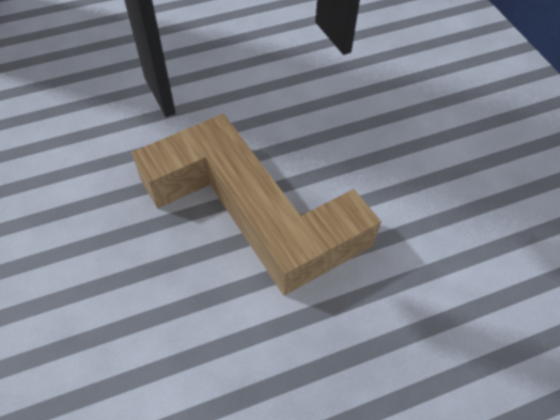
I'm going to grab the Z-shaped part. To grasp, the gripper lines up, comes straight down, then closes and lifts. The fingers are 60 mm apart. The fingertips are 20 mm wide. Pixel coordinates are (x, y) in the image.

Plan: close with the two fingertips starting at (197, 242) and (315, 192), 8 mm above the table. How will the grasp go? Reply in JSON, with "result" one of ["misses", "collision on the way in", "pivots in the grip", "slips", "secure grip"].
{"result": "secure grip"}
